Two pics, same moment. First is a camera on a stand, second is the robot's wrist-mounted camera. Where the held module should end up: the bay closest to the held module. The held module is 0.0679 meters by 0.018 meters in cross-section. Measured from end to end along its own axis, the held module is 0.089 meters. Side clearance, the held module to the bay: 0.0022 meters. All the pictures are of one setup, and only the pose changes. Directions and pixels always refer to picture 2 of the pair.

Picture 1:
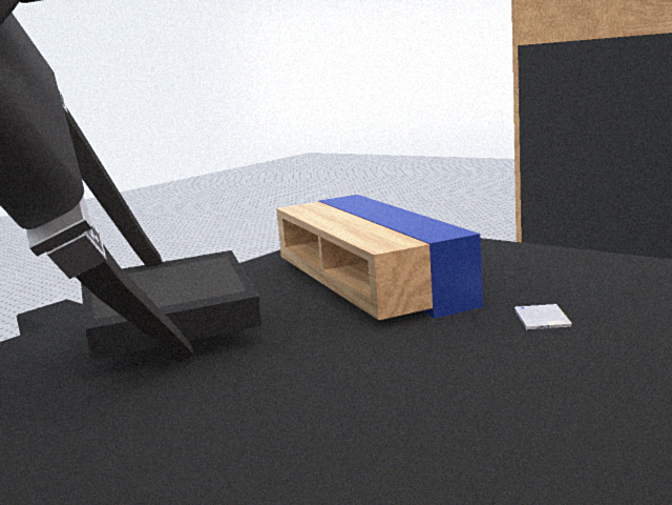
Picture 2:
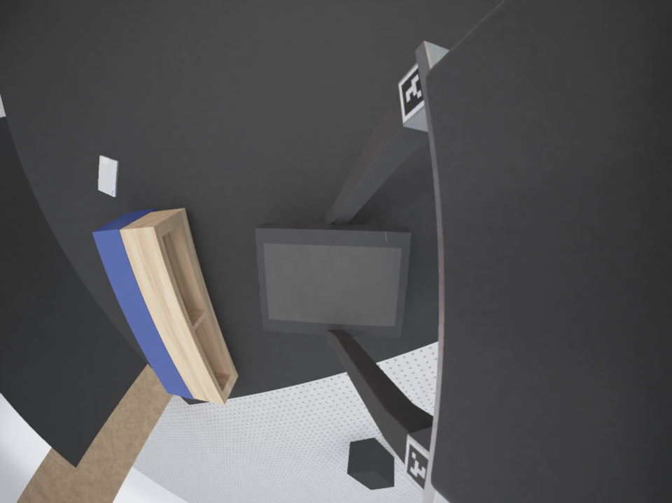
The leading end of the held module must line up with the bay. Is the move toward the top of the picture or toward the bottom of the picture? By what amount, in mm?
down, 0.7 mm
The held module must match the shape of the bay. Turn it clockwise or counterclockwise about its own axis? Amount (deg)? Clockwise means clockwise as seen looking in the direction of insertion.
counterclockwise, 9 degrees
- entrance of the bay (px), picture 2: (185, 277)
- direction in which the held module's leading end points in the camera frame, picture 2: [-1.00, -0.04, 0.09]

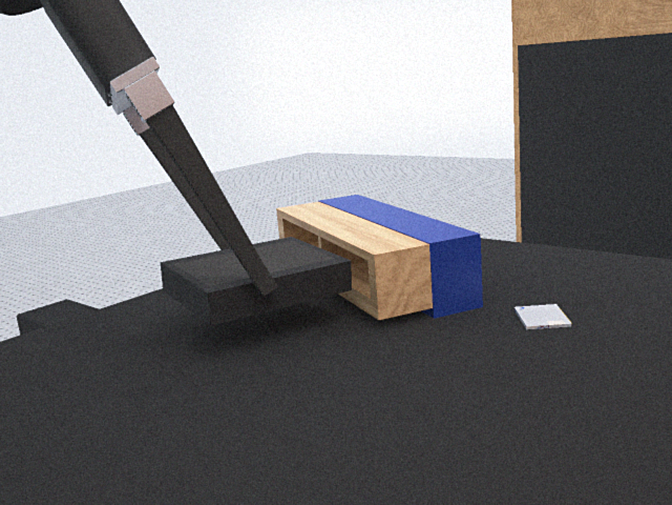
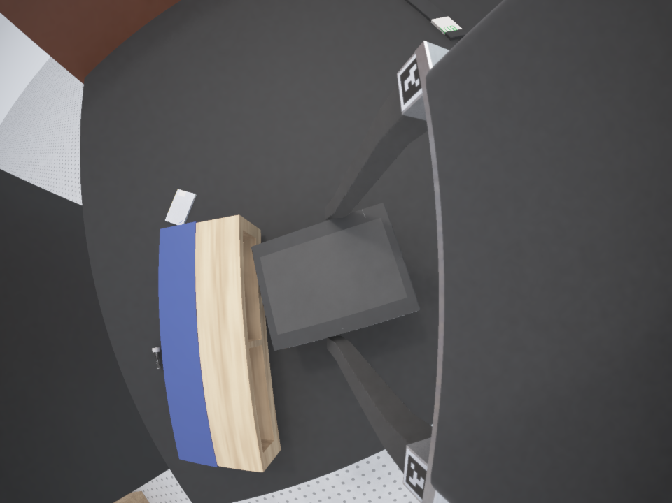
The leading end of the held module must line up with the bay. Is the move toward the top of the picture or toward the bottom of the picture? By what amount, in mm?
up, 8.9 mm
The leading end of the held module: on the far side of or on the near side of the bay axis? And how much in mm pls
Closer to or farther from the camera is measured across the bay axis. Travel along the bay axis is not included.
near side, 3.4 mm
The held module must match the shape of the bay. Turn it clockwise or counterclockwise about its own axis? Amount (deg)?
counterclockwise, 3 degrees
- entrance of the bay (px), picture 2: (251, 286)
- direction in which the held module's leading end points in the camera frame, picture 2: [-0.95, 0.30, 0.10]
